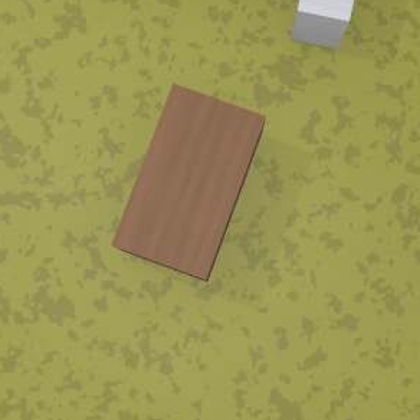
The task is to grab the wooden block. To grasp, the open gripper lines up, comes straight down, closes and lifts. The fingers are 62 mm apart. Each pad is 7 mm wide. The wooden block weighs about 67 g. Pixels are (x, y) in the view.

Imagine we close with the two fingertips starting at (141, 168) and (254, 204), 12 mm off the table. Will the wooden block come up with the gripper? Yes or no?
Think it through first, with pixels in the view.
Way in: clear.
The fingers overlap it by 14 mm from their tips.
Width at the pads: 49 mm
Once gripped, the pads press on it head-on.
Weight: about 67 g
Center of mass: (191, 186), 1 mm horizontally from the middle of where it's gripped
The pads can hold that.
Answer: Yes
